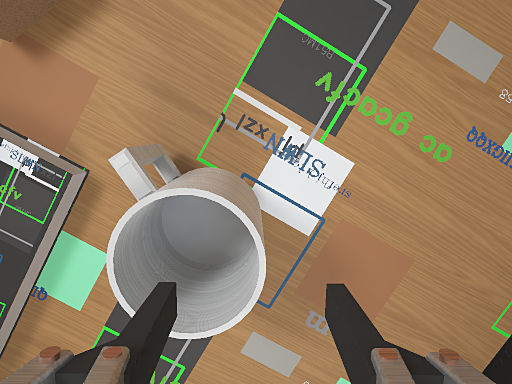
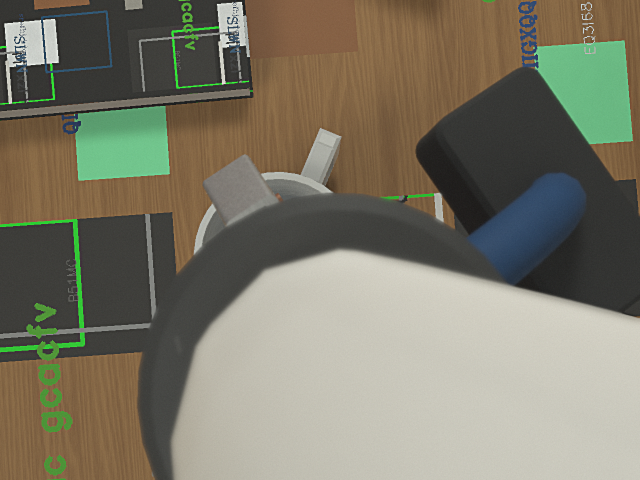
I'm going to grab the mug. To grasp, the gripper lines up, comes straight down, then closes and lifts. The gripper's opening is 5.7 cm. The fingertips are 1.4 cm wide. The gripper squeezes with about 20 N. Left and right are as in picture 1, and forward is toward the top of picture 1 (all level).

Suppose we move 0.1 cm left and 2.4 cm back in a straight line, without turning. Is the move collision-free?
Yes.
